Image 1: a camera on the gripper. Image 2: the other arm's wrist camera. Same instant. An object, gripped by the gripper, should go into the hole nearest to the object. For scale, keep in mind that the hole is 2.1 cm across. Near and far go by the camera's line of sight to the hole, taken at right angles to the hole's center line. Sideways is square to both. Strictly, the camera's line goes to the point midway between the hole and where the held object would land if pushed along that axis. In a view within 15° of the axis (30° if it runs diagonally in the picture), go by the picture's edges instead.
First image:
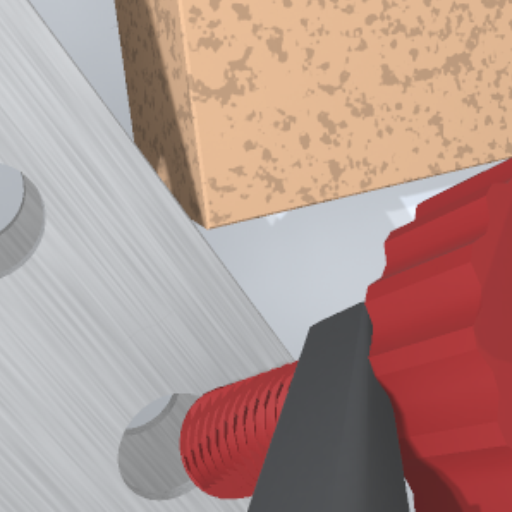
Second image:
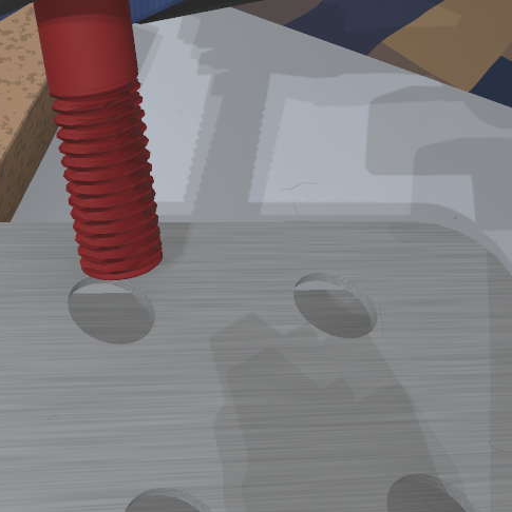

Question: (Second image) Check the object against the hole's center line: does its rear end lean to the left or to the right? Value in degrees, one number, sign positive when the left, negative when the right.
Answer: 26
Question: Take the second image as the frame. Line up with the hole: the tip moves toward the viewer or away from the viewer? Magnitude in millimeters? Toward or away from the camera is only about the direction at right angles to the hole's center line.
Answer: Toward, 8 mm
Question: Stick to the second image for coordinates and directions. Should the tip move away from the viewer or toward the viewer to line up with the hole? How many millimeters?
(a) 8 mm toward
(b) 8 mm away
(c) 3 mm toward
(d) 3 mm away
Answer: a
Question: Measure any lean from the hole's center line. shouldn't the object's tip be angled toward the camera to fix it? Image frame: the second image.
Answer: no
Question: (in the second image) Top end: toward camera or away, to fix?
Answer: toward
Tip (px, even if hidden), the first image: (224, 442)
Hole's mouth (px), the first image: (172, 446)
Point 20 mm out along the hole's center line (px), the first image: (205, 499)
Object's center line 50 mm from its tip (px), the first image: (390, 403)
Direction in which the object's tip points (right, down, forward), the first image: [-0.57, 0.41, 0.71]
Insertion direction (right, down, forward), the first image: [-0.45, -0.06, 0.89]
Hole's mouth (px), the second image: (111, 308)
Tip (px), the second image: (121, 262)
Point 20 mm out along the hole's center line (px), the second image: (133, 251)
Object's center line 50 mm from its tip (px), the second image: (88, 52)
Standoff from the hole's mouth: 7 mm
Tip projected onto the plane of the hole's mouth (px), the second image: (114, 282)
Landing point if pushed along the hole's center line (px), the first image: (211, 425)
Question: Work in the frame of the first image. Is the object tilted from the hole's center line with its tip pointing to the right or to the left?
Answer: Left
